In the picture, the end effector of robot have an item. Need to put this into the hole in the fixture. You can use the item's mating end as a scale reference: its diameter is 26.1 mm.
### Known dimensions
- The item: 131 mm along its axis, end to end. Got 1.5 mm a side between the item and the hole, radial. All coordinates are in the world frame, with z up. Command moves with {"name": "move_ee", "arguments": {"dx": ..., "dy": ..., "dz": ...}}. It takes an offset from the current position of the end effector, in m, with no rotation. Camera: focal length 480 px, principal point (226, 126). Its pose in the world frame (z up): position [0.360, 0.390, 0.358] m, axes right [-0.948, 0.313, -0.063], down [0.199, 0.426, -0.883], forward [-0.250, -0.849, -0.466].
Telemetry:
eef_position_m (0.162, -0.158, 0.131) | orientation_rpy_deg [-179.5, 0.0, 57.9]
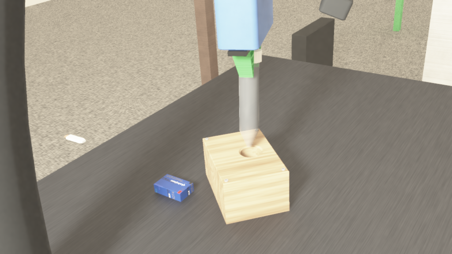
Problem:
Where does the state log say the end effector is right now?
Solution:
(0.162, -0.158, 0.131)

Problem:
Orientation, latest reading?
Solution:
[-179.5, 0.0, 57.9]
